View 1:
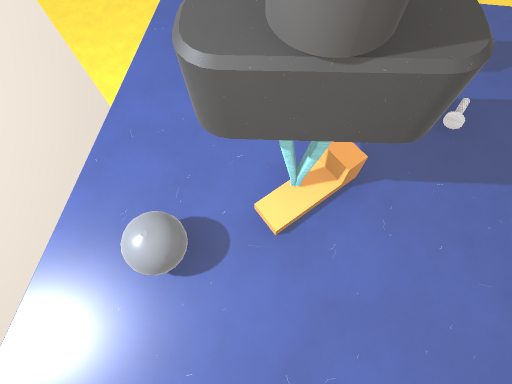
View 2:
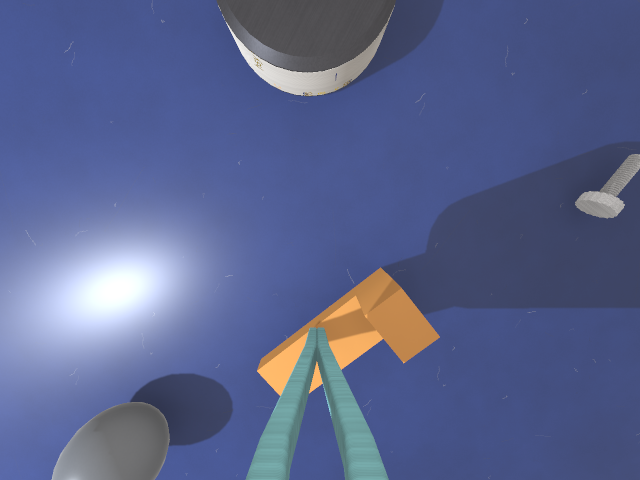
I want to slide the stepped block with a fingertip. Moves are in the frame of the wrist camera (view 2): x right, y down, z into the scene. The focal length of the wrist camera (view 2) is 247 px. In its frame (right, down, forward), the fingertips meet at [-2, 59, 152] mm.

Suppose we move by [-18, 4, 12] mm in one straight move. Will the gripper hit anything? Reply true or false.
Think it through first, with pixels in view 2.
Path of the gripper's tip: [316, 336] to [290, 336]
Height above the table: 15 mm to 4 mm
After 6 mm, a finger hits the stepped block at [311, 345].
Answer: true
